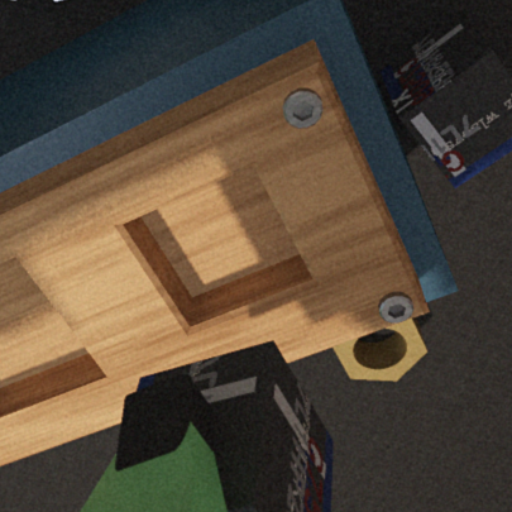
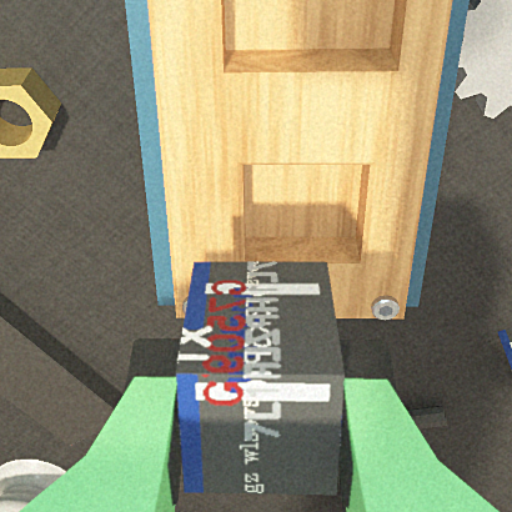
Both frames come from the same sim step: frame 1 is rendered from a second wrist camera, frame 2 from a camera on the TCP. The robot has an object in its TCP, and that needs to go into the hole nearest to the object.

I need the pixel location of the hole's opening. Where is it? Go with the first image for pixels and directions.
(219, 255)
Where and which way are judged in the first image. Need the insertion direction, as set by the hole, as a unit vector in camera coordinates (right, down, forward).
[0.05, -0.59, 0.81]
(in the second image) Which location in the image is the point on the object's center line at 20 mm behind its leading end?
(260, 387)
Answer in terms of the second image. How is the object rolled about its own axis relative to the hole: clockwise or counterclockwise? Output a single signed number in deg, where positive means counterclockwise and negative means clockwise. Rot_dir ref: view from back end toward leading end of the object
0
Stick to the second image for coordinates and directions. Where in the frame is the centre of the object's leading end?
(260, 316)
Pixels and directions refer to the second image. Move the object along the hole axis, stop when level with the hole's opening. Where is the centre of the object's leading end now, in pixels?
(260, 215)
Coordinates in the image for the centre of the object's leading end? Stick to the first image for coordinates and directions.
(237, 409)
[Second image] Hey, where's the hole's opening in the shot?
(304, 219)
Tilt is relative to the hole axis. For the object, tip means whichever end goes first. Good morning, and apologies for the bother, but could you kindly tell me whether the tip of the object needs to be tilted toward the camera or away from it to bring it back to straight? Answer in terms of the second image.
Toward
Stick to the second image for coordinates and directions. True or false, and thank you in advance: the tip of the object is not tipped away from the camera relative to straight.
False
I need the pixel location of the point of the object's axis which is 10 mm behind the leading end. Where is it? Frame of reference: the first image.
(230, 455)
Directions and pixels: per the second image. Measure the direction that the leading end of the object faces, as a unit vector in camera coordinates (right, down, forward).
[0.04, -0.45, 0.89]
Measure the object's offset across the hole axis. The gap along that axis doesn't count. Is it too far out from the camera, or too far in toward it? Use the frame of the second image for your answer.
Too far in toward the camera, 1.5 mm.
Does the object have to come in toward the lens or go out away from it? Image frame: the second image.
out
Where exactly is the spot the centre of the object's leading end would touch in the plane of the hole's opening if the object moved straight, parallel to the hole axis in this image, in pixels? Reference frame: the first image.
(237, 295)
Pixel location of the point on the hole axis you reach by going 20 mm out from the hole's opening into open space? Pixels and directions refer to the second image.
(309, 276)
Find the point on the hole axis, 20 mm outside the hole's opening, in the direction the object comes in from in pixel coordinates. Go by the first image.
(217, 317)
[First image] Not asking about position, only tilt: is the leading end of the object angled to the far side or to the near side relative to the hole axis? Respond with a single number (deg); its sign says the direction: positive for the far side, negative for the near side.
-4
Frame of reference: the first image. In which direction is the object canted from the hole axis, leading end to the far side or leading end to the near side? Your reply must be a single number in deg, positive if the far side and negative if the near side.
-4
